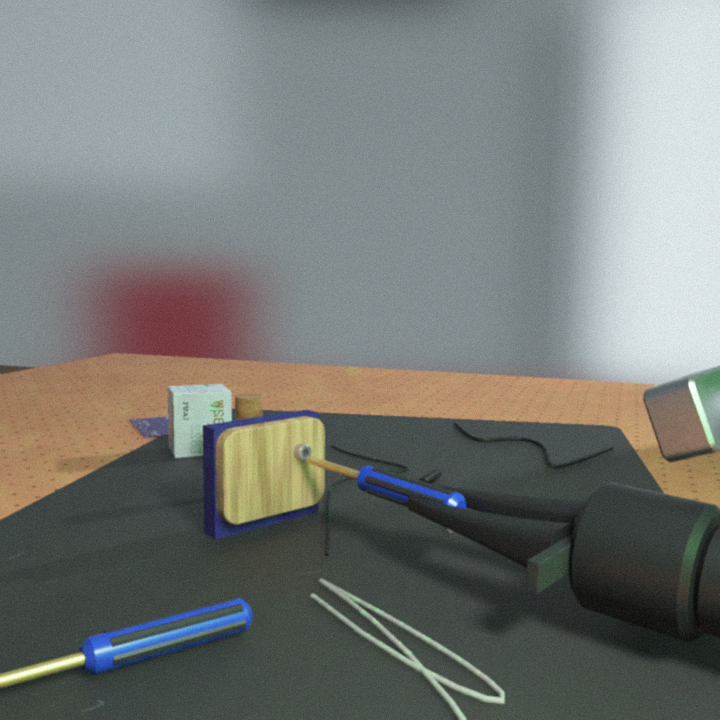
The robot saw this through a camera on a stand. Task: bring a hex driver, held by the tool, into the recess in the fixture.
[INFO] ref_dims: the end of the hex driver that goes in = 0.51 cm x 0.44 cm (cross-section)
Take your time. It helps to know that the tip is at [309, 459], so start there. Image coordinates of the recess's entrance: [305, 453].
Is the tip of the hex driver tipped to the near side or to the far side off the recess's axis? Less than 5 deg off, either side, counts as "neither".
neither
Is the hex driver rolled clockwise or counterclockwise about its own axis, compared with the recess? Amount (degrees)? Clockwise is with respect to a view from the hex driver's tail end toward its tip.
Unclear from this view: somewhere between 18 deg clockwise and 20 deg counterclockwise. A closer look or another angle would help.
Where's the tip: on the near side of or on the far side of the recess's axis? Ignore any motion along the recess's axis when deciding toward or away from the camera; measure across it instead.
Far side
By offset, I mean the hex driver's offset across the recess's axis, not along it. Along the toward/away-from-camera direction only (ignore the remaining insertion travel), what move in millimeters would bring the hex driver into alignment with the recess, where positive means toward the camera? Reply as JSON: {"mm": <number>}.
{"mm": 1.9}
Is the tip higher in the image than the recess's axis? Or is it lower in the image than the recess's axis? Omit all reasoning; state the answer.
Lower
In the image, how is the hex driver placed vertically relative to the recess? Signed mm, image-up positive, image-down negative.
-3.1 mm
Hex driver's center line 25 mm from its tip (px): [335, 468]
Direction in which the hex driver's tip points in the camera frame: [-0.68, -0.12, 0.72]
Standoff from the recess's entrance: 2.6 mm
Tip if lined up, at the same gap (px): [308, 453]
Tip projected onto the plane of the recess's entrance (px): [306, 458]
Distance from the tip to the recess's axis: 3.7 mm
